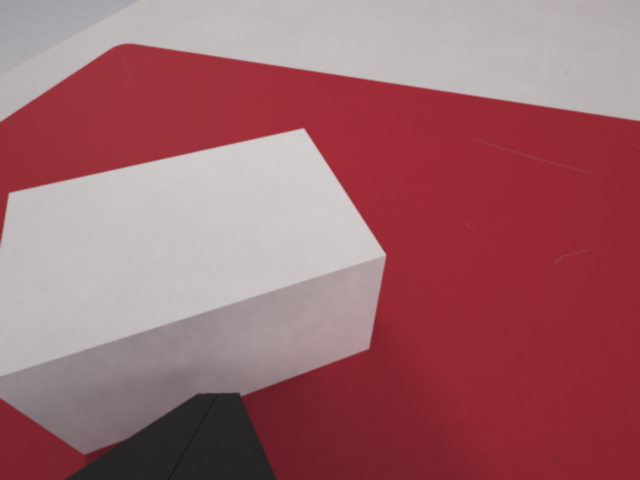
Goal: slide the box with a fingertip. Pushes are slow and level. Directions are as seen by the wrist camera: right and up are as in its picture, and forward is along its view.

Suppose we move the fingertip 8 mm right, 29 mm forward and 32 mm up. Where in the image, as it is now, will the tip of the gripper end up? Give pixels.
(269, 271)

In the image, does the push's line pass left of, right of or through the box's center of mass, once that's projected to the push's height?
Right of it

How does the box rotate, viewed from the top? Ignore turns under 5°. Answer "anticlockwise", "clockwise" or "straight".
anticlockwise
